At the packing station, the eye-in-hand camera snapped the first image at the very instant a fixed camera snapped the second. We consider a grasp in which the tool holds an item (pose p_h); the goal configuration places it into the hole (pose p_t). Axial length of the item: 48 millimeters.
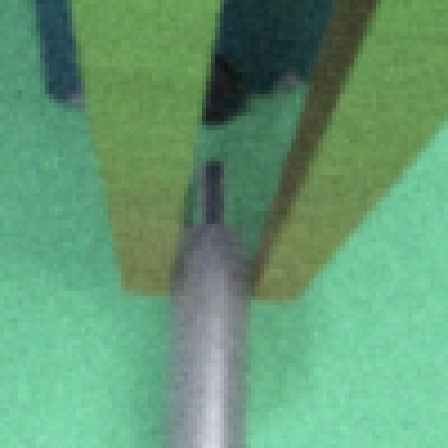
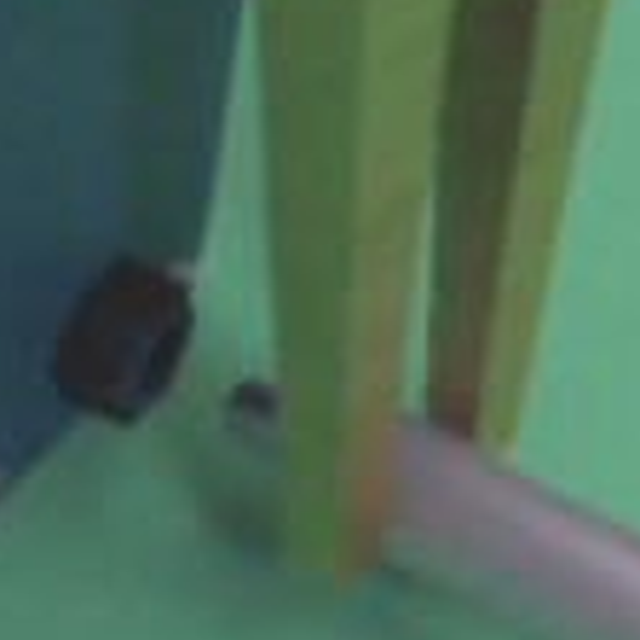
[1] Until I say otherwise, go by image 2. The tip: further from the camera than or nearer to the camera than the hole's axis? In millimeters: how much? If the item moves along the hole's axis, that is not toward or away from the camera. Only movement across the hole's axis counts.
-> Further, 0.7 mm
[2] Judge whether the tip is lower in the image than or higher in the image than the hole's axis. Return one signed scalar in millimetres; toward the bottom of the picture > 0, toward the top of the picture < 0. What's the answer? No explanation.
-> 0.1
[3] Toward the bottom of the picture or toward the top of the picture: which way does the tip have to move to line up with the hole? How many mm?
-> Up, 0.1 mm
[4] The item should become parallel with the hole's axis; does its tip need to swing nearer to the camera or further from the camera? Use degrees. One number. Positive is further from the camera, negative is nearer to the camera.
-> -11
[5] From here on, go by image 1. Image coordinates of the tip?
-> (213, 166)
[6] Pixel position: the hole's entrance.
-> (204, 115)
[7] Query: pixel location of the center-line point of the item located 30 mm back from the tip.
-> (207, 376)
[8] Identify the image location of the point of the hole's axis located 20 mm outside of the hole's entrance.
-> (221, 252)
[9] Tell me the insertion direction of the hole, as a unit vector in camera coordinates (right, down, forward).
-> [-0.10, -0.98, 0.15]
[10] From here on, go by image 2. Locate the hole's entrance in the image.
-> (159, 360)
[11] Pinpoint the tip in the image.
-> (238, 401)
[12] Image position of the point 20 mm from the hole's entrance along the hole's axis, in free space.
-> (371, 466)
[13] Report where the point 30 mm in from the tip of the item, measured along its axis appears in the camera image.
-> (541, 565)
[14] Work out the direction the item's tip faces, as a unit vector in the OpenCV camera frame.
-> [-0.69, -0.49, 0.54]
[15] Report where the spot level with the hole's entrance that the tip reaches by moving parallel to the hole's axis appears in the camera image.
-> (160, 362)
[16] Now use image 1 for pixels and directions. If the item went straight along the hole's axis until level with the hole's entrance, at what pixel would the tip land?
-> (206, 116)
